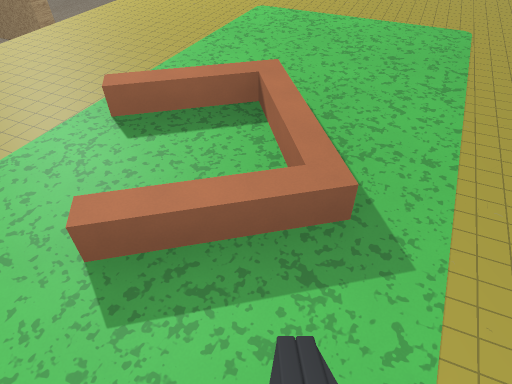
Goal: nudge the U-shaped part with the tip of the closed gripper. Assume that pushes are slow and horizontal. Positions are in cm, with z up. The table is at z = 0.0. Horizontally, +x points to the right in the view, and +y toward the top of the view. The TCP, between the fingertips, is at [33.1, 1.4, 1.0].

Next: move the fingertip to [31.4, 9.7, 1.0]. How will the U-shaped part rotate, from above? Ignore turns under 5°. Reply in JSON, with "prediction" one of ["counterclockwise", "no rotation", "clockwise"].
{"prediction": "no rotation"}
